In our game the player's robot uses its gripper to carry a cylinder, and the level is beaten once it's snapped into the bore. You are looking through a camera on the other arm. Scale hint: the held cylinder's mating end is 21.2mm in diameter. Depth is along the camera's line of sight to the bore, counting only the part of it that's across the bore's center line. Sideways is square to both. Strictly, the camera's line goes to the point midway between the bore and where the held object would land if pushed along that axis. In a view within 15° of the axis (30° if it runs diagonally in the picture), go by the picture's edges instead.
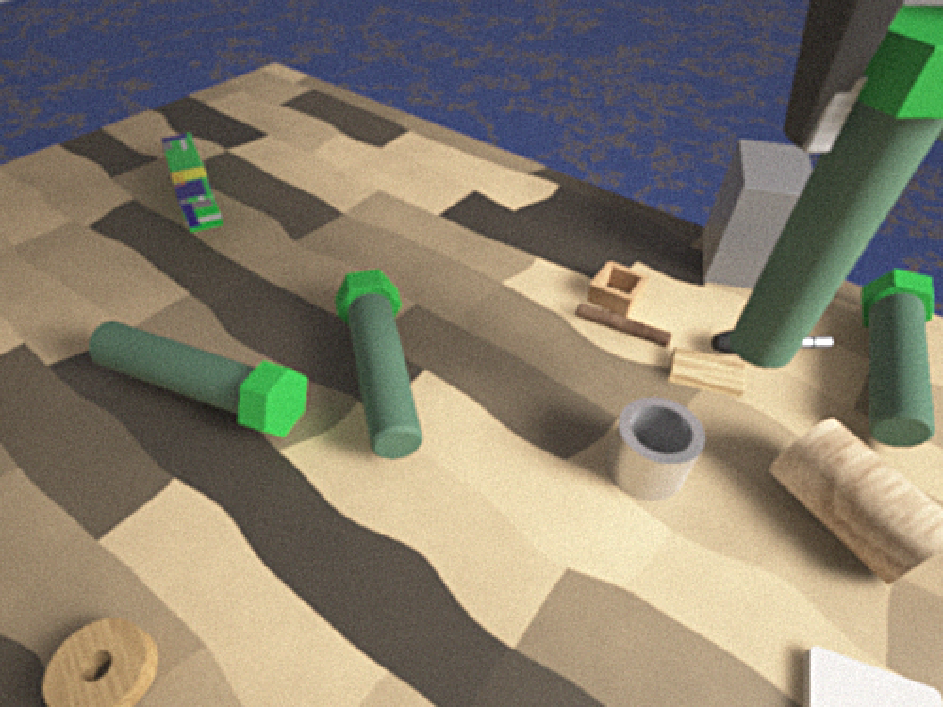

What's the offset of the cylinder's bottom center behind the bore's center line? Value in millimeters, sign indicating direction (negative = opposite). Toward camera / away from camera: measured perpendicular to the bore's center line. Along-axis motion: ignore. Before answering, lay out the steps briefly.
Bottom at [759, 349], bore at [661, 429]
Gap along the axis ≈ 32.3 mm
Pushed straight in, it lands at [724, 408]
Its miss has a component of 44.5 px away from the viewer
Scale that way ≈ 1.92 px/mm
Offset = 44.5 / 1.92 = 23.2 mm
So: 23.2
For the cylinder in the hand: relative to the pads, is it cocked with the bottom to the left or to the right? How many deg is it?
Right, 1 degree
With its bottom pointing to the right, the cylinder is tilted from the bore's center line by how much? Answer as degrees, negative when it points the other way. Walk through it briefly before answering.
Bottom at [759, 349]
50 mm back along its center line: [833, 219]
If it were straight, that would be at [835, 218]
The difference has a component of 1.4 px to the left
At about 4.02 px/mm, that's 1.4 / 4.02 = 0.3 mm
Its back end leans asin(0.3 / 50) = 0° that way
So: 0
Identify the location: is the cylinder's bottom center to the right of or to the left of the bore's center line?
Right
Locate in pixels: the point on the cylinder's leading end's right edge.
[786, 359]
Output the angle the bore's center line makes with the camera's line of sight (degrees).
42 degrees
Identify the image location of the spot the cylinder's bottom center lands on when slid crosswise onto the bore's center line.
[689, 370]
